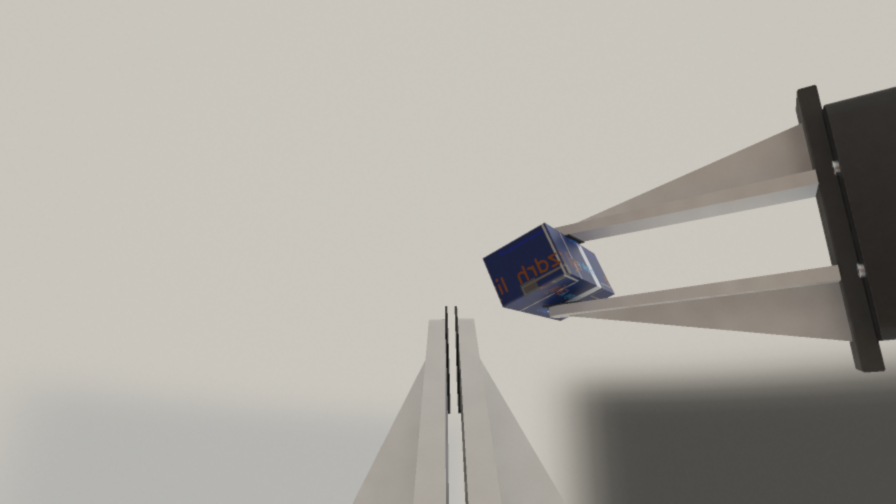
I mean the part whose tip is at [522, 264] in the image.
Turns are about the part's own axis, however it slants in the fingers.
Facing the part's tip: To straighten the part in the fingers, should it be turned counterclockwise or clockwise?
Clockwise
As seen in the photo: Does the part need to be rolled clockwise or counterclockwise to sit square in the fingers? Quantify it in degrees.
Clockwise, 18 deg
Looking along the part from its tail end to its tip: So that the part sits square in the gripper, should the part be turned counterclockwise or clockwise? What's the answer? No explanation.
Counterclockwise
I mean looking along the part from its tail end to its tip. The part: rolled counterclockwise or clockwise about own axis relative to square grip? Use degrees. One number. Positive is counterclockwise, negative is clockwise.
-18
